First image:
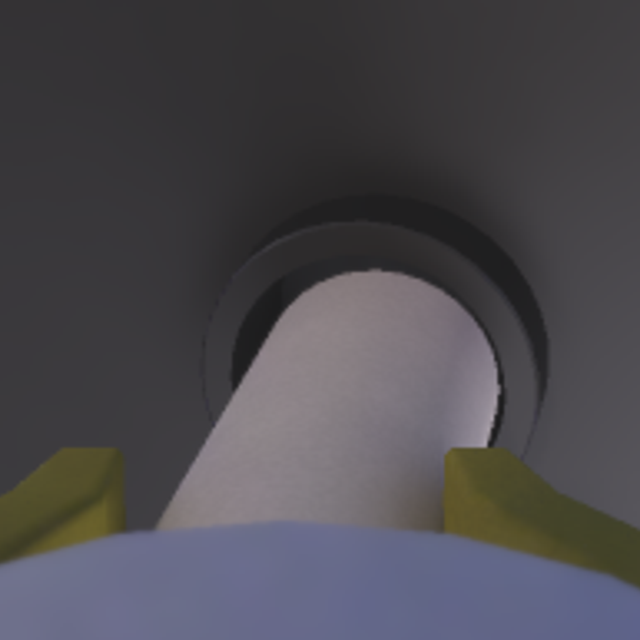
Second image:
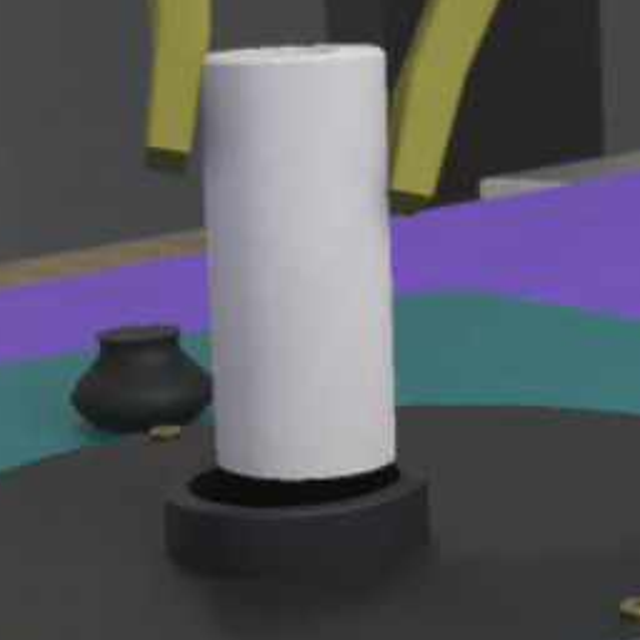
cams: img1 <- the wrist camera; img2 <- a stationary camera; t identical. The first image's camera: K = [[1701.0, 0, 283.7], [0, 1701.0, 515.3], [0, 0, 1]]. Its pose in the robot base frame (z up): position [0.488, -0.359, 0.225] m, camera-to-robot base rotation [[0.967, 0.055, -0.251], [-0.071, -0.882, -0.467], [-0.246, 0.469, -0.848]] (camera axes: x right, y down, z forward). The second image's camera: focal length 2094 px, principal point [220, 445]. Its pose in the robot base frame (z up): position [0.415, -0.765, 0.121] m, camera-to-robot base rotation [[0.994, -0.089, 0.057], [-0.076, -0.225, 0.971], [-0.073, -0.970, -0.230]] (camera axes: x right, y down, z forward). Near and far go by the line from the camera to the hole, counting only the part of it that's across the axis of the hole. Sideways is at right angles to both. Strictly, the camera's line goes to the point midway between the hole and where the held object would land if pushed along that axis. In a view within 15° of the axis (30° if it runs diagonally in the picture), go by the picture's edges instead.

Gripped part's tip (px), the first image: [379, 383]
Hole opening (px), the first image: [365, 388]
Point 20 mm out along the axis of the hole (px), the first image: [328, 460]
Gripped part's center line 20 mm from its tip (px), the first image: [348, 457]
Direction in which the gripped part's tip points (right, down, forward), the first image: [0.22, -0.47, 0.85]
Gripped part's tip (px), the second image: [306, 456]
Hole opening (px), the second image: [293, 479]
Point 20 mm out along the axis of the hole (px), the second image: [285, 356]
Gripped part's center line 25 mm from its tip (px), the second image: [300, 303]
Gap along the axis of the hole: 3.0 mm
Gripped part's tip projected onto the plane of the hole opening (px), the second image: [307, 474]
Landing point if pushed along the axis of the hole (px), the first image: [384, 373]
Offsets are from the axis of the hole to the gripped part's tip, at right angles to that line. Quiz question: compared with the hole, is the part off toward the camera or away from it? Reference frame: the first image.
Toward it
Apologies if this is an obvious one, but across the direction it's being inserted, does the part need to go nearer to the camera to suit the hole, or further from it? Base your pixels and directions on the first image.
further
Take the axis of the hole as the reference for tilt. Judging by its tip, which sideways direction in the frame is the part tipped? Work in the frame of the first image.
Left
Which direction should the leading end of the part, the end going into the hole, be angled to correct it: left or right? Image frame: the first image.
right
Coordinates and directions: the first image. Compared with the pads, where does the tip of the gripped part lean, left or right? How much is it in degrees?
Right, 13°
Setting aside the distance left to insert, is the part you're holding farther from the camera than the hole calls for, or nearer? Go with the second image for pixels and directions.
Farther
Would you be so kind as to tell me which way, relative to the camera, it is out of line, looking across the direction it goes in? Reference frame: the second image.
Away from the camera
